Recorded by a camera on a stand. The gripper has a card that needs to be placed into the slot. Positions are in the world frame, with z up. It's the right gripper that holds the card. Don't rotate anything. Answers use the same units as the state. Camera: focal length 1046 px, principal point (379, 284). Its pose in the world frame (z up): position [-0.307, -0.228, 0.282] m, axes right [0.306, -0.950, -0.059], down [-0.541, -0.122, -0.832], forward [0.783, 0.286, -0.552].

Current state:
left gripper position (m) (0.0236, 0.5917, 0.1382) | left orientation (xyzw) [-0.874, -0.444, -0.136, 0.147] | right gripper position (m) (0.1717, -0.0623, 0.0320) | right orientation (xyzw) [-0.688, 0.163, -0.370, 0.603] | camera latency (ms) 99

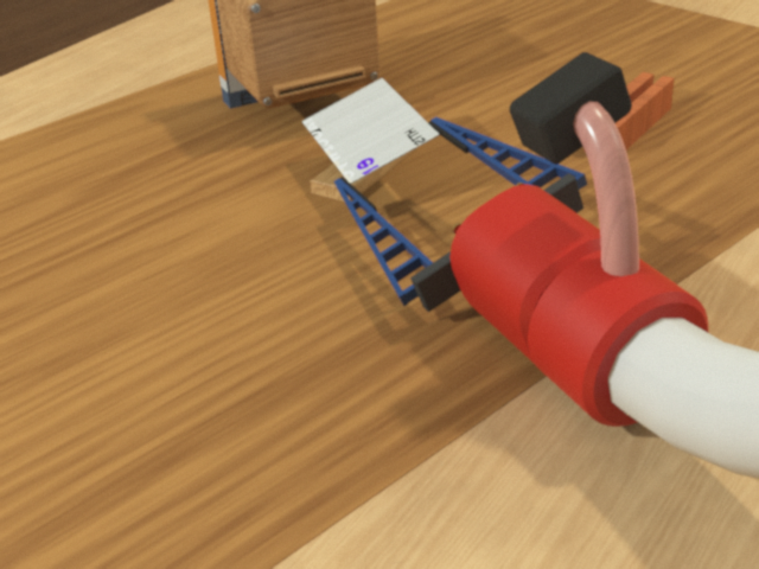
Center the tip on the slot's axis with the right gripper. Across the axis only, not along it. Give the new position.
(0.1716, -0.0621, 0.0317)

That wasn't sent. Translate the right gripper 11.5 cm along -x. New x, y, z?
(0.0567, -0.0623, 0.0320)
